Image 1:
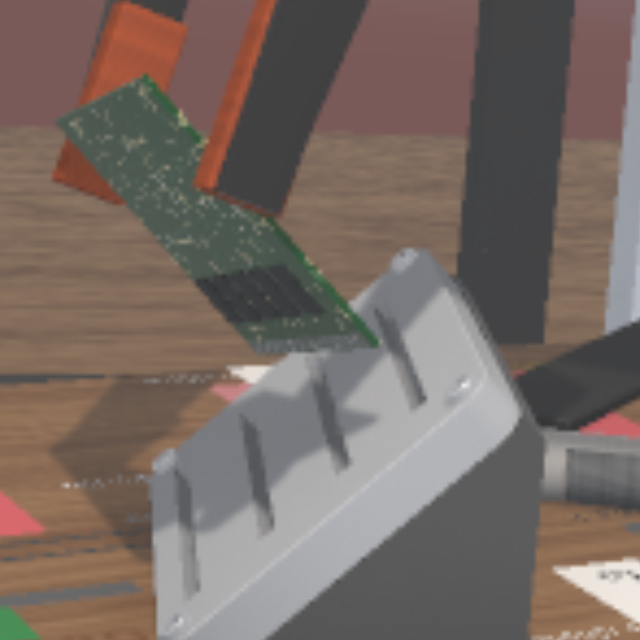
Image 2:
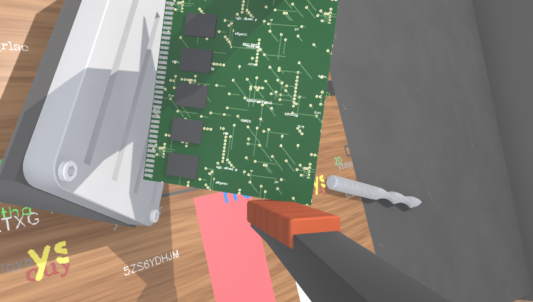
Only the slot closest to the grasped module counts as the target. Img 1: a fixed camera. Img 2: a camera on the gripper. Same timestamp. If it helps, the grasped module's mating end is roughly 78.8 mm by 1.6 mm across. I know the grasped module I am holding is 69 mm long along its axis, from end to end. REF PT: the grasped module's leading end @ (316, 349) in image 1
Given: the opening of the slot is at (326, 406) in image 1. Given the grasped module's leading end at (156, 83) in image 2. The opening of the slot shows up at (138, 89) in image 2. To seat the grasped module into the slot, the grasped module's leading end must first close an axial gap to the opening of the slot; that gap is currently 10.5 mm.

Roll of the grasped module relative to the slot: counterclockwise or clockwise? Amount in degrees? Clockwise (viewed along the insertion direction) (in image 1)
21° counterclockwise

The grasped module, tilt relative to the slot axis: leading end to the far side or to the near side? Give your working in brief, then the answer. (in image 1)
If it were straight, the grasped module would be seen about 75° from end-on
It's seen about 79° from end-on
Its tail end leans 79 - 75 = 4° to the far side, so its leading end points to the near side
So: Near side

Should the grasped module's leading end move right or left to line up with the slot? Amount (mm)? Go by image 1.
6.2 mm left
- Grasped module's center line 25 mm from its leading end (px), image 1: (236, 258)
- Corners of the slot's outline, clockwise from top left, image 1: (304, 356), (317, 345), (351, 464), (335, 476)
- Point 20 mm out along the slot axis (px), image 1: (263, 335)
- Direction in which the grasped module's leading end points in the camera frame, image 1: [0.66, 0.75, 0.06]
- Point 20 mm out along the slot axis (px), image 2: (183, 91)
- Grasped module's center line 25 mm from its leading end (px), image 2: (214, 90)
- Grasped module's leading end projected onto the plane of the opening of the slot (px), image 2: (131, 82)
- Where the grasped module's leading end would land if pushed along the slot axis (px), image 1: (349, 386)

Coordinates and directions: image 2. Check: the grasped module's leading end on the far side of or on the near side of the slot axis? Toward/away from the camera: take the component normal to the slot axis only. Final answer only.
Near side

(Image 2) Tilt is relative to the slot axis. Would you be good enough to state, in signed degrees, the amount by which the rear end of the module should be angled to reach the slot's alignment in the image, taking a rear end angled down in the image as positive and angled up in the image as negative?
-4°

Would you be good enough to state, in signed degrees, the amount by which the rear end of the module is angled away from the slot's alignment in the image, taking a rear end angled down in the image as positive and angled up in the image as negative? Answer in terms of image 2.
+4°
